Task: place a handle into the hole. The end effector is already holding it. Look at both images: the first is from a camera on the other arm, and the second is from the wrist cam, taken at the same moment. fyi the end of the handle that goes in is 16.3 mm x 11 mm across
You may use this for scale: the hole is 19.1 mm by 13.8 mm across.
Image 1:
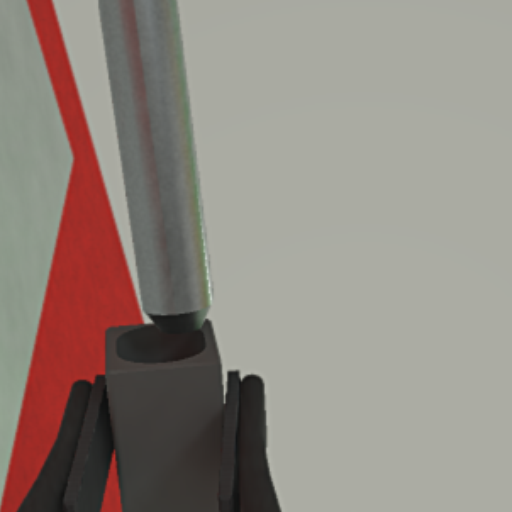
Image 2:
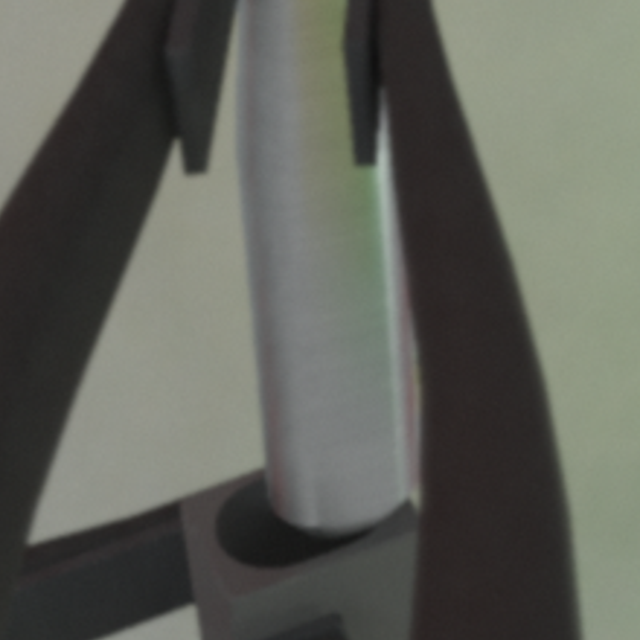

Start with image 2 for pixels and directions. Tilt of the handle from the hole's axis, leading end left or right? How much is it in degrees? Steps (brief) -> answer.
Leading end at [346, 511]
50 mm back along its center line: [317, 120]
If it were straight, that would be at [309, 133]
The difference has a component of 9.4 px right
At about 10.52 px/mm, that's 9.4 / 10.52 = 0.9 mm
Its rear end leans asin(0.9 / 50) = 1° that way, so its leading end points left
=> 1° left
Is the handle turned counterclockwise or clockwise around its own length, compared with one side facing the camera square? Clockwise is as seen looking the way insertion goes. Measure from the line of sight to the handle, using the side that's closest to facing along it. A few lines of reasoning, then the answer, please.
Across its leading end, its midline runs from [302, 523] to [389, 499]
Square to the camera, that would run from [300, 516] to [391, 506]
So it's rolled about 14° counterclockwise
=> Counterclockwise
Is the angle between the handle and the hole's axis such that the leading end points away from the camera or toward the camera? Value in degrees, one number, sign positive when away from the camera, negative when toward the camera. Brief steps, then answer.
If it were straight, the handle would be seen about 45° from end-on
It's seen about 47° from end-on
Its rear end leans 47 - 45 = 2° away from the camera, so its leading end points toward the camera
=> -2
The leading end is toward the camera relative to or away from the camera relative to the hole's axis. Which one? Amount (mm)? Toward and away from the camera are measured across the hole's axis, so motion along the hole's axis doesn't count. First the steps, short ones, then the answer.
Image 2: leading end at [346, 511], hole at [302, 512]
Image 1: leading end at [181, 324], hole at [160, 343]
Let g be the gap along the axis, d the offset away from image 2's camera, and s the offset to the right in image 2
s ≈ 4.6 mm
In image 2 it looks -0.6 mm out along the axis: 0.71 g + 0.71 d - 0.01 s = -0.6
In image 1 it looks 3.6 mm across the axis (right is positive): -0.96 d + 0.29 s = 3.6
Solving: g = 1.6 mm, d = -2.4 mm
=> 2.4 mm toward
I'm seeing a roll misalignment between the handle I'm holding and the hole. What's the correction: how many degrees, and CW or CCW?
5° CCW
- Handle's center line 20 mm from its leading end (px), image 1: [164, 198]
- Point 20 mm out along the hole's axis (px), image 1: [147, 215]
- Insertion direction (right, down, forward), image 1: [0.03, 0.91, 0.40]
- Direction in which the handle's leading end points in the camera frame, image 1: [0.08, 0.92, 0.38]
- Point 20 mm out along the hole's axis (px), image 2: [286, 372]
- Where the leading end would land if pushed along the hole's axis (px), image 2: [347, 521]
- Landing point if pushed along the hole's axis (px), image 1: [182, 333]
